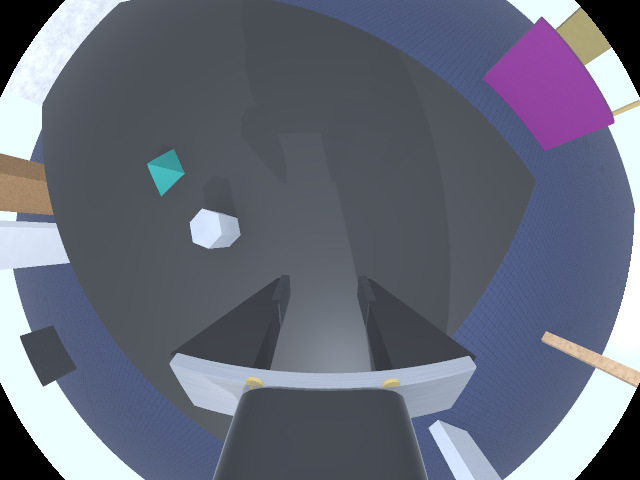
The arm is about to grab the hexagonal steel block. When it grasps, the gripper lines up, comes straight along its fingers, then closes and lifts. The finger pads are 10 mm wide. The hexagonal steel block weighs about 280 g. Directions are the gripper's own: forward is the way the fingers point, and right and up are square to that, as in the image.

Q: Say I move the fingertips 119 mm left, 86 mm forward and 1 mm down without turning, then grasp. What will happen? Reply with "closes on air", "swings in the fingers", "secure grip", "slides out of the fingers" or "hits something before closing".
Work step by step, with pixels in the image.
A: Open fingertips: [194, 242] and [224, 243]
Their height above the table: 9 mm
Way in: a finger hits the hexagonal steel block at [209, 248].
Answer: hits something before closing

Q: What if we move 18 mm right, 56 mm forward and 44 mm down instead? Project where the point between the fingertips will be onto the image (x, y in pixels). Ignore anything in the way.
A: [344, 300]

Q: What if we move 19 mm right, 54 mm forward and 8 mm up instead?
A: [348, 245]

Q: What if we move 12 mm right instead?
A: [344, 286]

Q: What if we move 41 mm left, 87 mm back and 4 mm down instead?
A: [179, 420]

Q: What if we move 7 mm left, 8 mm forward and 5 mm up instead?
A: [311, 272]

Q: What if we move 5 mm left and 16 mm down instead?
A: [315, 310]

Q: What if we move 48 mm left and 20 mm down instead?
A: [246, 311]

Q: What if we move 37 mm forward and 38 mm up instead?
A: [324, 209]
